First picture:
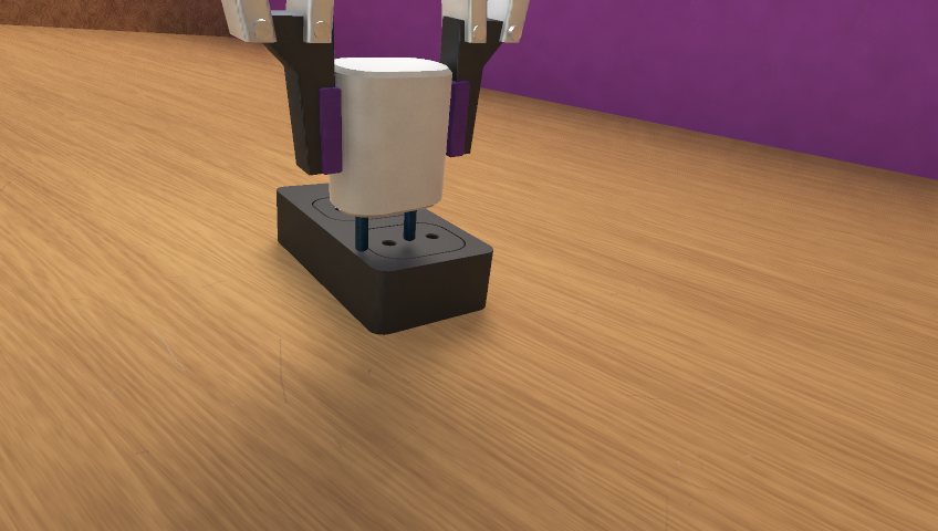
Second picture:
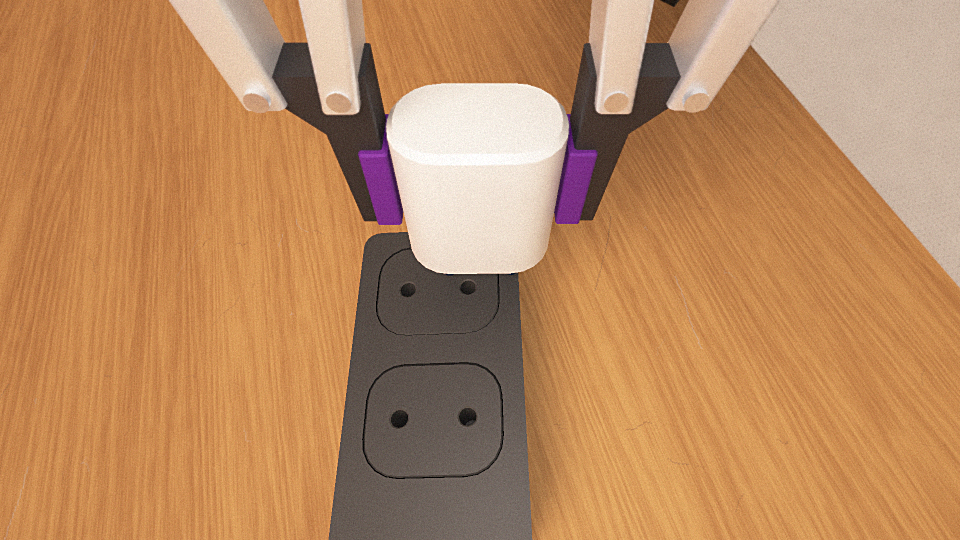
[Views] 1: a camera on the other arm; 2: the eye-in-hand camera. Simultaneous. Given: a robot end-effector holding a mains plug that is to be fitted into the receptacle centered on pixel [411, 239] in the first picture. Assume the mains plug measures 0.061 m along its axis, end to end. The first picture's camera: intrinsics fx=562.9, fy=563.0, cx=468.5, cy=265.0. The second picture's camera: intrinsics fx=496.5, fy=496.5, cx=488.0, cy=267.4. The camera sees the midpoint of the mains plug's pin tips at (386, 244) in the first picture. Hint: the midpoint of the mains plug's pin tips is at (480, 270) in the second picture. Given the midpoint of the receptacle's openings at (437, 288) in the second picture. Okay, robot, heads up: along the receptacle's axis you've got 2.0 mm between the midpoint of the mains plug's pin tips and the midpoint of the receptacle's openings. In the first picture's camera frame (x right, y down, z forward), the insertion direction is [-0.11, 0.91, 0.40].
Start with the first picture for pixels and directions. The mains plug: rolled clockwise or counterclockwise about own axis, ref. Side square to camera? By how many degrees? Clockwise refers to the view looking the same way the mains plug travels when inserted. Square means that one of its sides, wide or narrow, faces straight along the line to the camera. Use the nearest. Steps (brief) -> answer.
Across its tip, its midline runs from (356, 250) to (414, 237)
Square to the camera, that would run from (352, 242) to (418, 245)
So it's rolled about 30° counterclockwise
So: Counterclockwise, 30 degrees

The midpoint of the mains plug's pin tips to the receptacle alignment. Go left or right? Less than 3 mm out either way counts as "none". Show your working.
Tip at (386, 244), receptacle at (411, 239)
Gap along the axis ≈ 2.0 mm
Pushed straight in, it lands at (385, 249)
Its miss has a component of 24.9 px left
Scale that way ≈ 2.76 px/mm
Offset = 24.9 / 2.76 = 9.0 mm
So: Right

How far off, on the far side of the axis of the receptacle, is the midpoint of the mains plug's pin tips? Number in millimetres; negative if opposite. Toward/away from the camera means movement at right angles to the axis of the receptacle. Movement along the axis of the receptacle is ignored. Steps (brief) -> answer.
The first picture: tip at (386, 244), receptacle at (411, 239)
The second picture: tip at (480, 270), receptacle at (437, 288)
Let g be the gap along the axis, d the offset away from the first picture's camera, and s the offset to the right in the first picture
s ≈ -9.0 mm
In the first picture it looks -2.3 mm out along the axis: 0.93 g + 0.37 d + 0.01 s = -2.3
In the second picture it looks 14.3 mm across the axis (right is positive): -0.76 d - 0.65 s = 14.3
Solving: g = 2.0 mm, d = -11.1 mm
So: -11.1

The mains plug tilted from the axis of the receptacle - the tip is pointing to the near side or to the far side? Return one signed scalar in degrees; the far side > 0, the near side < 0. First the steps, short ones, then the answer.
If it were straight, the mains plug would be seen about 68° from end-on
It's seen about 63° from end-on
Its rear end leans 68 - 63 = 5° to the near side, so its tip points to the far side
So: 5
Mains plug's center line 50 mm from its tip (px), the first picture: (390, 100)
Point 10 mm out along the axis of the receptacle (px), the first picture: (413, 214)
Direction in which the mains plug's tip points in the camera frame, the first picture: [-0.10, 0.87, 0.48]
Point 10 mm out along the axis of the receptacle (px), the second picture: (433, 273)
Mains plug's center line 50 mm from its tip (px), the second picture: (478, 154)
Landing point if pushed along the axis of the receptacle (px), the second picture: (480, 273)

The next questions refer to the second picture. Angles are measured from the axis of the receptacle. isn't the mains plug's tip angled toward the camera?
yes

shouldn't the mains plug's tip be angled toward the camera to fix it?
no
